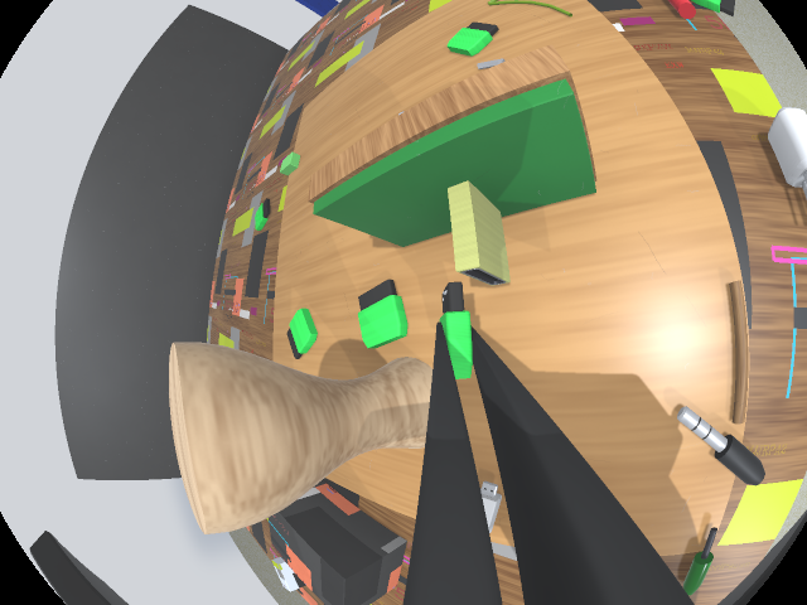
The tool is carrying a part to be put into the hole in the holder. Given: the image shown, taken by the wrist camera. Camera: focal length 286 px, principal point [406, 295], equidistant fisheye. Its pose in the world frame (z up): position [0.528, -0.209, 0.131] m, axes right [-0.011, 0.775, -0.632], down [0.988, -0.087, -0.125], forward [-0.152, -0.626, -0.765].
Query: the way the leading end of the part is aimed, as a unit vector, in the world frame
[-1.00, -0.05, 0.04]
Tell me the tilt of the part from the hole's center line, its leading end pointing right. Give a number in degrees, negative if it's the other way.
0
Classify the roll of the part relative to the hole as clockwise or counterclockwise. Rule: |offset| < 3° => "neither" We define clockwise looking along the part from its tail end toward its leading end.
clockwise
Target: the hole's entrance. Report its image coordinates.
[486, 277]
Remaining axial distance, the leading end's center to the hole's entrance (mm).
2.6 mm
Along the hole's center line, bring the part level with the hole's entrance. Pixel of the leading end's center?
[450, 282]
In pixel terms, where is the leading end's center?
[450, 288]
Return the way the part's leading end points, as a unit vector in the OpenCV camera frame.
[-0.05, -0.99, 0.15]
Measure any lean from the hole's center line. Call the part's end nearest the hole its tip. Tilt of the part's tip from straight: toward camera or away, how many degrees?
Toward, 2°
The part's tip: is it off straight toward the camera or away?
Toward, by 2°.
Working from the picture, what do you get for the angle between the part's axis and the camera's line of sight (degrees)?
80
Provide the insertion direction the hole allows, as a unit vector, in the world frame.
[-1.00, -0.06, 0.00]
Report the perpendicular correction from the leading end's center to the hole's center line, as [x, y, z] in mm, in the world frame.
[-1.0, 15.0, -3.2]
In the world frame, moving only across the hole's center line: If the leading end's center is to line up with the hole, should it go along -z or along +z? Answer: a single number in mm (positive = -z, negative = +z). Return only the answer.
+3.2
